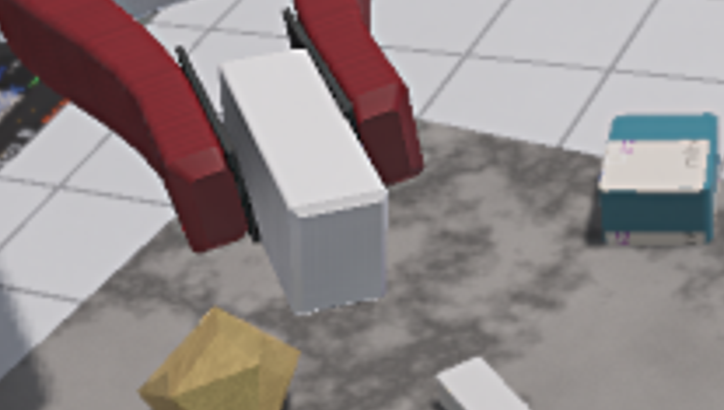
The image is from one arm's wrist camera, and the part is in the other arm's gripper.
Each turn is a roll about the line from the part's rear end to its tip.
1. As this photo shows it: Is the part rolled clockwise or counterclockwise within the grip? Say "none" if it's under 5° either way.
Clockwise
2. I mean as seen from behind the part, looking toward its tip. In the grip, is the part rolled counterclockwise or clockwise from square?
Counterclockwise
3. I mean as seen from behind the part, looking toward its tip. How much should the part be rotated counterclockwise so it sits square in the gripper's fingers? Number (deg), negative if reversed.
-10
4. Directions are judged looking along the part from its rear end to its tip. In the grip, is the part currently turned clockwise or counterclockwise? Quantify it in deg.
Counterclockwise, 10°
